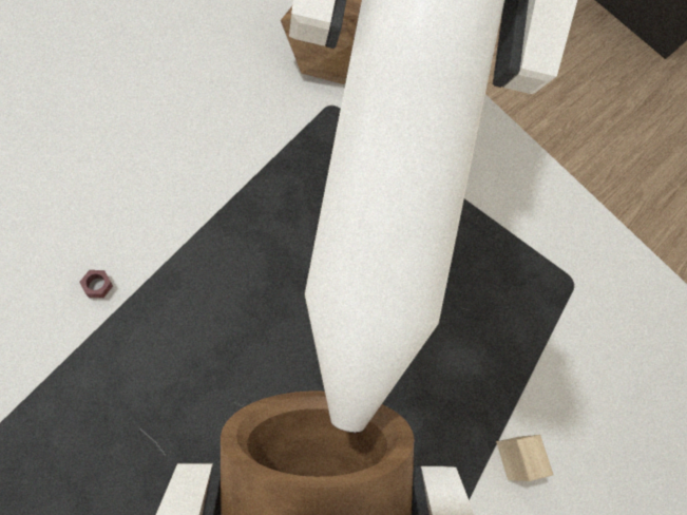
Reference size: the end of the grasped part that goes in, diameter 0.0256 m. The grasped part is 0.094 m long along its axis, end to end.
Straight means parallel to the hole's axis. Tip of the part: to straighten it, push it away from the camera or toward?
Away

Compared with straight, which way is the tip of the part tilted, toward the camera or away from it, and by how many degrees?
Toward the camera, 4°

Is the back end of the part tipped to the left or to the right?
right

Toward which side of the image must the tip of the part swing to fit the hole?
Right

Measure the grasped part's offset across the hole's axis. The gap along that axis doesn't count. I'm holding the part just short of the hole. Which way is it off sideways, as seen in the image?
Right.

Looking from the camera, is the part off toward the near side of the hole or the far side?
Near side

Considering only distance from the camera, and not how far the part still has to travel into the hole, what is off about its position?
It is too close to the camera
